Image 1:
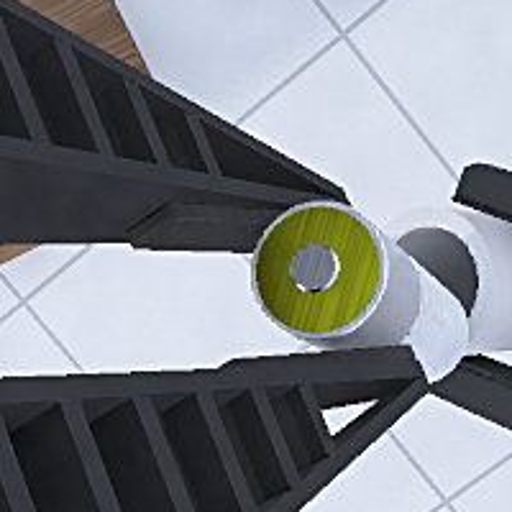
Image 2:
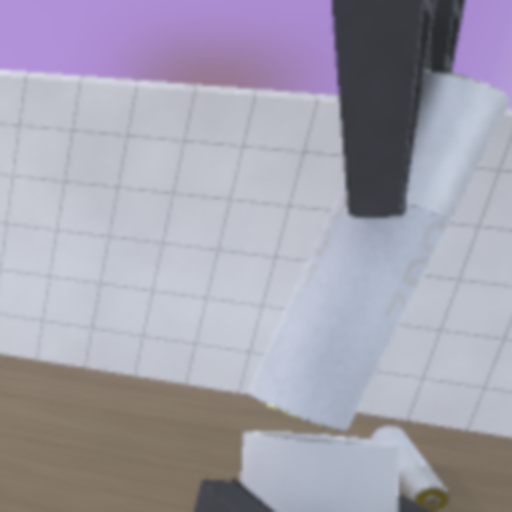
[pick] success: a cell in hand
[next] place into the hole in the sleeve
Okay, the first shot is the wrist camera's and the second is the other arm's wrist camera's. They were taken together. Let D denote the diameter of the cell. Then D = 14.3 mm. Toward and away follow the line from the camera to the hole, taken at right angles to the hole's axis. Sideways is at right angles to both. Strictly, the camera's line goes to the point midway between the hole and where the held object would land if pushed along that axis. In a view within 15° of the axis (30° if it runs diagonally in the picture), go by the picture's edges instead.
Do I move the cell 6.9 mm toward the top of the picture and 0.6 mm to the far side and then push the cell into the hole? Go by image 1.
Not yet. Swing the cell's back end 8.7 degrees toward the bottom of the picture and 18.3 degrees to the far side, pivoting on its tip. Then make that move, and slide it straight in.
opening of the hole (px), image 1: (426, 282)
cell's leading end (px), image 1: (417, 332)
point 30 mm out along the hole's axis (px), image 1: (304, 282)
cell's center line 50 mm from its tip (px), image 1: (317, 269)
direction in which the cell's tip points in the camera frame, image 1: [0.21, 0.14, 0.97]
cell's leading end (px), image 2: (294, 411)
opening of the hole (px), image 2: (319, 438)
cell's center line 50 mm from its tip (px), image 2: (452, 86)
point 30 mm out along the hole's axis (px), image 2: (330, 245)
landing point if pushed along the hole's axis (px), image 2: (293, 439)
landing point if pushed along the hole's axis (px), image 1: (431, 331)
